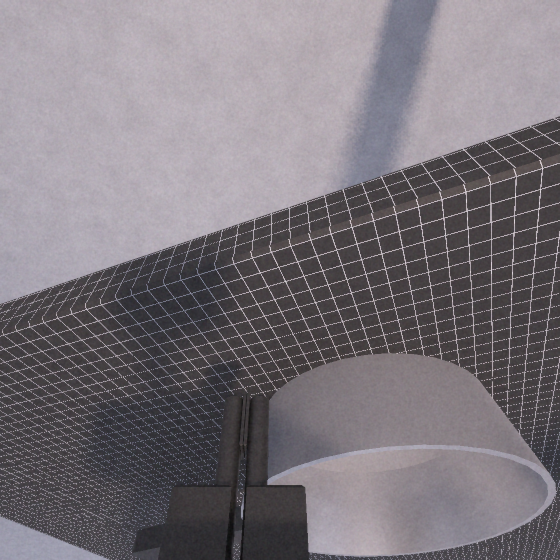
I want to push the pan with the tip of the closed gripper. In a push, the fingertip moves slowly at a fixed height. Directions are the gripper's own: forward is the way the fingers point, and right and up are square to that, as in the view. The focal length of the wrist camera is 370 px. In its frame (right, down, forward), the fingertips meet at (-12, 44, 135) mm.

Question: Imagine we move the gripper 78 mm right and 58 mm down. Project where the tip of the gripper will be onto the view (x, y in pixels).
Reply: (419, 468)

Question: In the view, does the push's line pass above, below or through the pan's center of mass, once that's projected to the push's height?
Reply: Above it

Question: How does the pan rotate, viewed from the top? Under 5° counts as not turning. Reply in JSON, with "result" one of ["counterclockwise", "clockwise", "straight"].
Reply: {"result": "clockwise"}

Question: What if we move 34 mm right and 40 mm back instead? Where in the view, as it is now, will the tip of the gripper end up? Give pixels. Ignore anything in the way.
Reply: (358, 525)

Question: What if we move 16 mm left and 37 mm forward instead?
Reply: (217, 325)

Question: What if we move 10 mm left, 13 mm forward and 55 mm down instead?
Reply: (233, 438)

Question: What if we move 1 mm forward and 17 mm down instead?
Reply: (249, 421)
